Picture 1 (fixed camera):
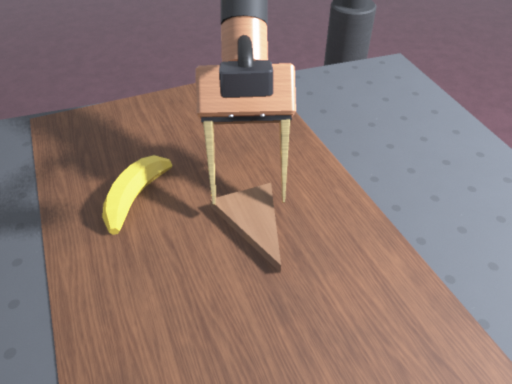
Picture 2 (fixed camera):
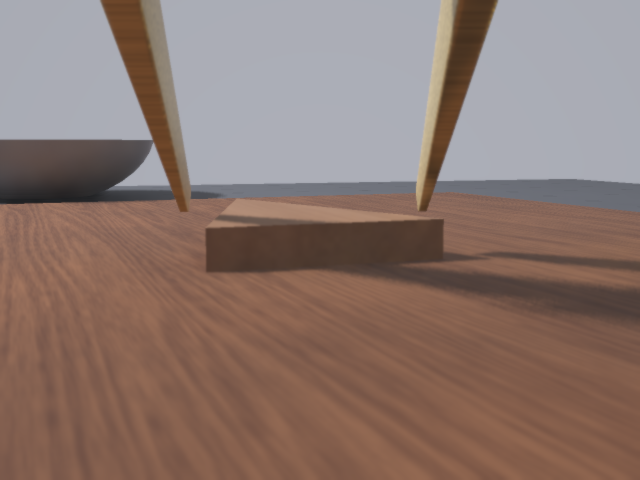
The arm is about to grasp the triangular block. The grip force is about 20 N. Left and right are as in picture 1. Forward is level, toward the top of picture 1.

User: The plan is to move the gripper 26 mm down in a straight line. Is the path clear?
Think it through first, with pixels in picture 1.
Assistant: Path of the gripper's tip: (248, 204) to (249, 219)
Height above the table: 17 mm to -9 mm
After 3 mm, a finger hits the triangular block at (215, 204).
Answer: No
